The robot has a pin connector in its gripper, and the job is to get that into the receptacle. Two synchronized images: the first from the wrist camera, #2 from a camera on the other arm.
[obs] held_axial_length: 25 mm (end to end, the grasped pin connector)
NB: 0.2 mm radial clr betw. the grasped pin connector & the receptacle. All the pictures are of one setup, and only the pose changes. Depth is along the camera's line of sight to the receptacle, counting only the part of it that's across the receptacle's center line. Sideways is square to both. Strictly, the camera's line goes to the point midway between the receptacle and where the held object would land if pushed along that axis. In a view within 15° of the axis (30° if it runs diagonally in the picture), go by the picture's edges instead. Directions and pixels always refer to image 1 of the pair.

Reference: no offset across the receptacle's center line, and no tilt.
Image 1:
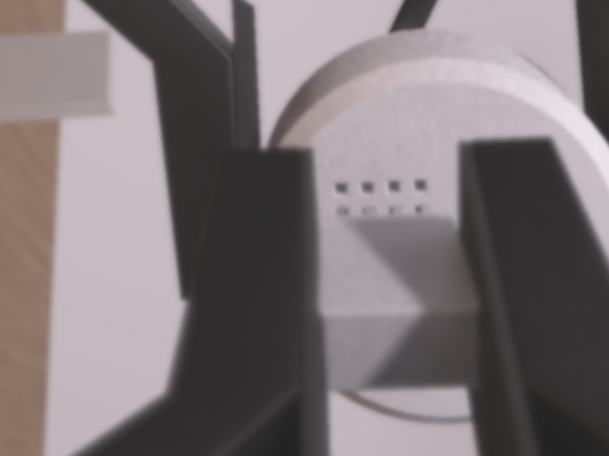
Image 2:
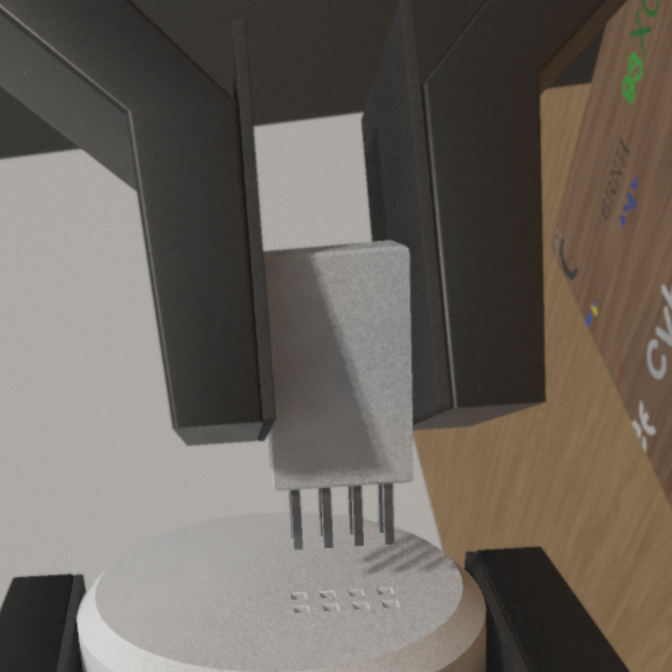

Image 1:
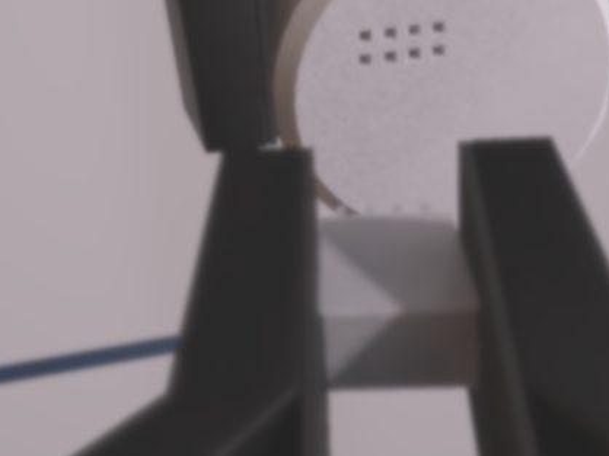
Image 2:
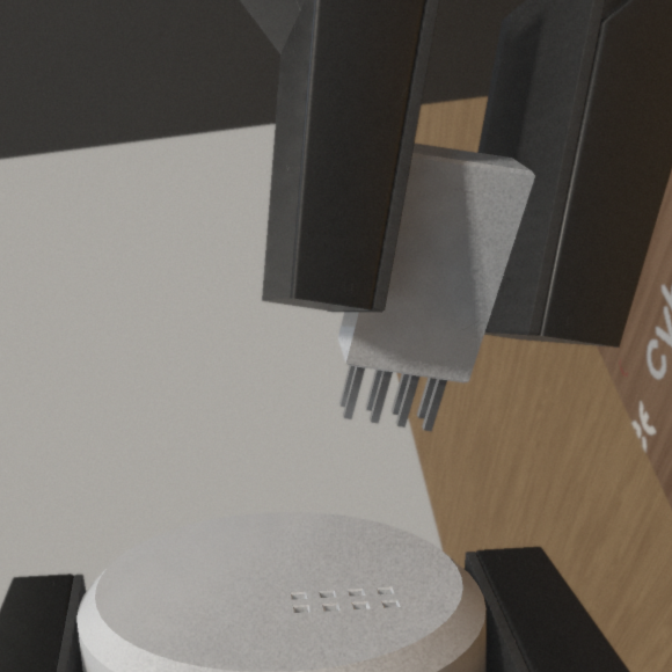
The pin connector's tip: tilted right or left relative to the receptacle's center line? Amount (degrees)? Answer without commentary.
right, 6.2 degrees
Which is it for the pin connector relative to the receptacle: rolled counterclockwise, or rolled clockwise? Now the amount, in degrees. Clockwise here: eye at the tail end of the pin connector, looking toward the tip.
counterclockwise, 0.3 degrees
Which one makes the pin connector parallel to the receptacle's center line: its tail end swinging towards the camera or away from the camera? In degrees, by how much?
away, 16.9 degrees
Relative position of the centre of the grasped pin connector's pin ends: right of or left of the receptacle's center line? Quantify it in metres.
left, 0.0108 m
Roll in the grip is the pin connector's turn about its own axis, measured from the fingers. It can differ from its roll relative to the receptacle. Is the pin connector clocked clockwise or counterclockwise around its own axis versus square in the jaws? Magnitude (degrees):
0.0 degrees
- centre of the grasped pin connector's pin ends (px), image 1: (383, 222)

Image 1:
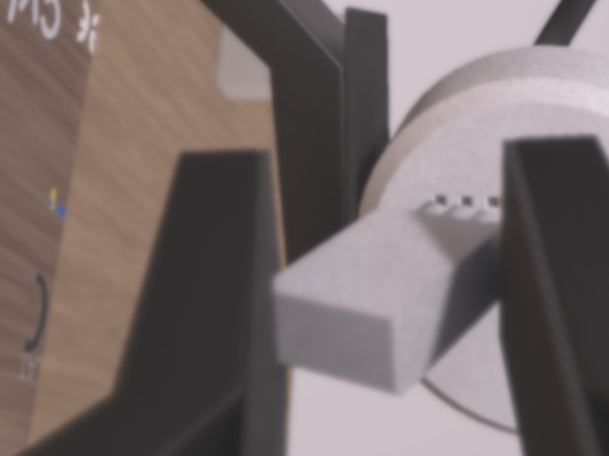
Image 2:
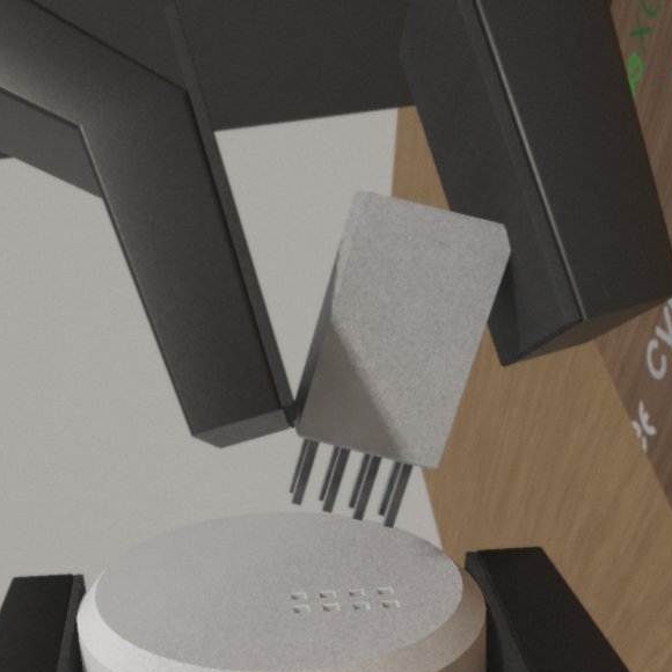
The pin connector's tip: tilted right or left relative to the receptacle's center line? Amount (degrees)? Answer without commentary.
right, 17.7 degrees
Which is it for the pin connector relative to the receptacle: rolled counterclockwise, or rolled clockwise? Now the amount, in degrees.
clockwise, 0.4 degrees
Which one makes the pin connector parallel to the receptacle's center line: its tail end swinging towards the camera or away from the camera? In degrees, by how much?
towards, 5.5 degrees
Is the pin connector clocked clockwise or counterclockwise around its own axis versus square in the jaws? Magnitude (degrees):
counterclockwise, 0.1 degrees
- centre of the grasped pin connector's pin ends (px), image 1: (472, 224)

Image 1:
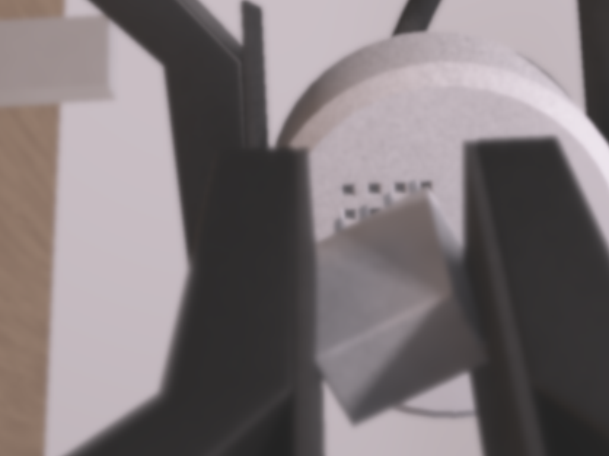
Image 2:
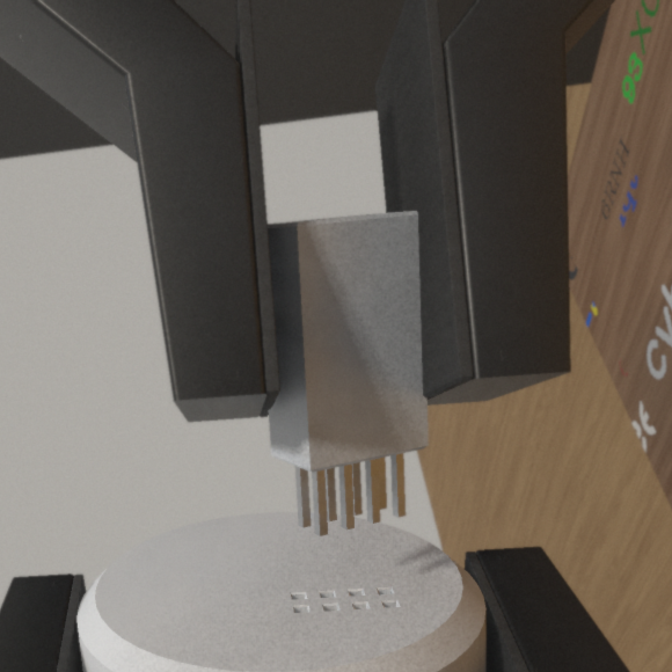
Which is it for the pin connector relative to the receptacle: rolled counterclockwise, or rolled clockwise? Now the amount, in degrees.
counterclockwise, 26.3 degrees
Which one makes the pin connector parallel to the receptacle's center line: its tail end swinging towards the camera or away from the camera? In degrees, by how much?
towards, 2.7 degrees
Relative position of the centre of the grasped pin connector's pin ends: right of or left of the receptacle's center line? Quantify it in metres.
left, 0.0006 m
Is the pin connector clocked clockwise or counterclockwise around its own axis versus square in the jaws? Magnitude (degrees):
counterclockwise, 26.3 degrees
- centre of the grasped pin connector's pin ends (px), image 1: (383, 214)

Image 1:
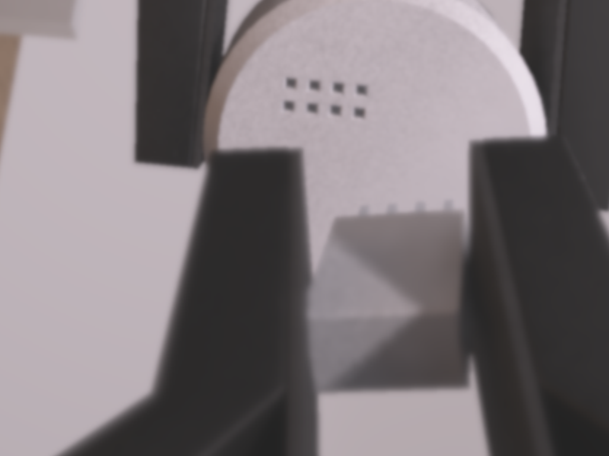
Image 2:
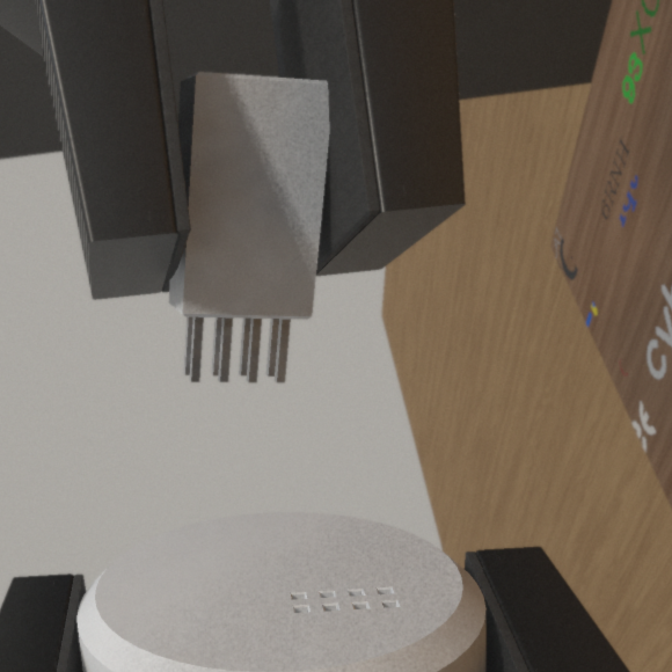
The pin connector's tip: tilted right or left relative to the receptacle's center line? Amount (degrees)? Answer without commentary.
right, 7.8 degrees
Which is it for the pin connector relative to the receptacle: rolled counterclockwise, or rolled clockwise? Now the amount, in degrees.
counterclockwise, 13.3 degrees
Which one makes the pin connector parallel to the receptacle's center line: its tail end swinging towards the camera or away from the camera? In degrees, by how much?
away, 1.4 degrees
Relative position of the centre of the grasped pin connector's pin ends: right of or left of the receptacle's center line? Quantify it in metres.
right, 0.0072 m
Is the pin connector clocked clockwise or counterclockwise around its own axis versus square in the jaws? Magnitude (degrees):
counterclockwise, 4.7 degrees
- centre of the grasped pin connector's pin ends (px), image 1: (408, 220)

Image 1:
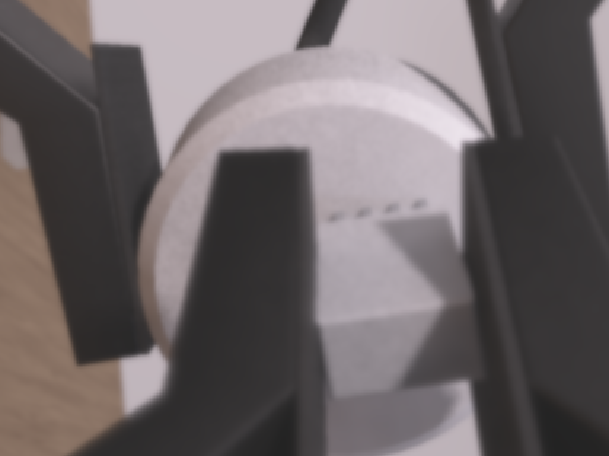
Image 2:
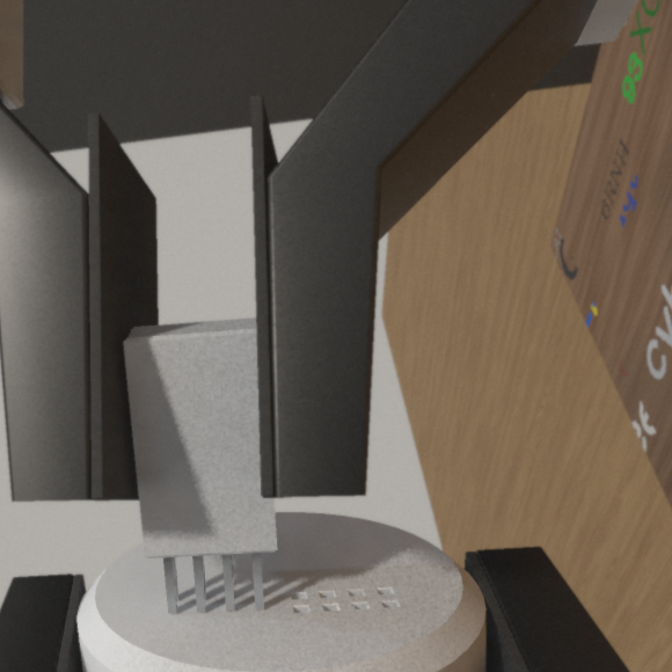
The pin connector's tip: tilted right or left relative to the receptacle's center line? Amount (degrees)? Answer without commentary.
0.0 degrees
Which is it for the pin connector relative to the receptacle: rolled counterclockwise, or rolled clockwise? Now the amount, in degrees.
clockwise, 0.9 degrees
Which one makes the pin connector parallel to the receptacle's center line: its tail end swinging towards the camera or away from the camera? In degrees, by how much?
0.0 degrees
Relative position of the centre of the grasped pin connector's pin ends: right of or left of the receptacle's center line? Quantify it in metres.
right, 0.0110 m
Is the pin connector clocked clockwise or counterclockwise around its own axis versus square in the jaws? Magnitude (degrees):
counterclockwise, 7.0 degrees
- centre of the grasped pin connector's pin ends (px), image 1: (383, 222)
